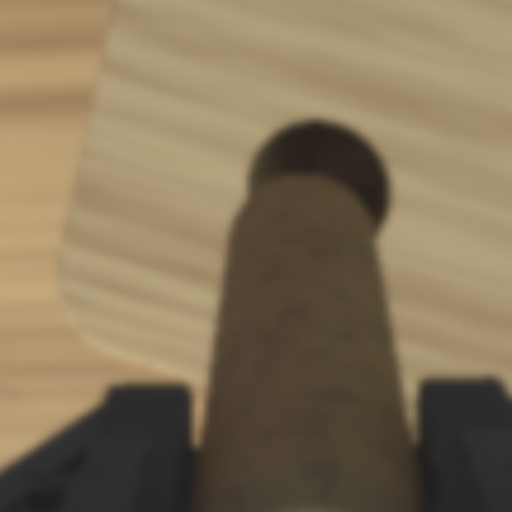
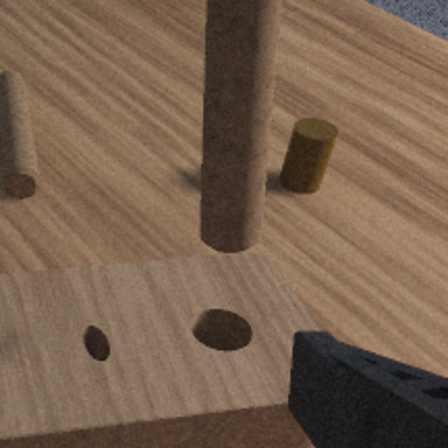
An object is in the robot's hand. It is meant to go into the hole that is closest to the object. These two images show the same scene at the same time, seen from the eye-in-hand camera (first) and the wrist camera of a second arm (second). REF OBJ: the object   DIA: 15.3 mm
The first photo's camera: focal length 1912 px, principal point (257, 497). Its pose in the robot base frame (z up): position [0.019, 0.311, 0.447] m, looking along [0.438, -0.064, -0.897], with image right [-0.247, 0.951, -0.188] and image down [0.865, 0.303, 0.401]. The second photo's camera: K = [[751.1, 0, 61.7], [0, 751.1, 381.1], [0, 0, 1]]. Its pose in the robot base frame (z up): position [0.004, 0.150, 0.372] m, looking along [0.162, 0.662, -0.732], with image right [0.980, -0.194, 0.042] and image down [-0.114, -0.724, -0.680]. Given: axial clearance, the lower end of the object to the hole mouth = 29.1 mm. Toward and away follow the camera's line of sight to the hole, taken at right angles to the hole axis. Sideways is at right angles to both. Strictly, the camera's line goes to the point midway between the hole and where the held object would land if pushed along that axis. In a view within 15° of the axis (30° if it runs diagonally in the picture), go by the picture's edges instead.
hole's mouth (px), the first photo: (318, 192)
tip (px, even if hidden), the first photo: (301, 244)
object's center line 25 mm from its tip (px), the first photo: (303, 305)
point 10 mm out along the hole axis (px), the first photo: (304, 215)
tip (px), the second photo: (229, 241)
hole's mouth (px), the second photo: (221, 329)
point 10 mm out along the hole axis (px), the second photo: (228, 302)
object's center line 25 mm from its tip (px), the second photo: (235, 147)
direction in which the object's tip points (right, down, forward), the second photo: [0.09, 0.76, 0.64]
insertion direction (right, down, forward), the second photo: [-0.04, 0.68, 0.73]
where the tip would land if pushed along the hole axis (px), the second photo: (208, 325)
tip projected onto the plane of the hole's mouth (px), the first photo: (343, 174)

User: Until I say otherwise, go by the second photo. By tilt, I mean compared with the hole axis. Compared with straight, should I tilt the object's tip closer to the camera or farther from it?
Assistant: Farther from the camera.

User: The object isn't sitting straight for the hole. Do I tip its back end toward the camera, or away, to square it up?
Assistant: Toward

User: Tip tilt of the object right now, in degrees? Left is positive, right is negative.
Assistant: -9°

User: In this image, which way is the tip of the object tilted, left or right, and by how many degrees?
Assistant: Right, 9 degrees
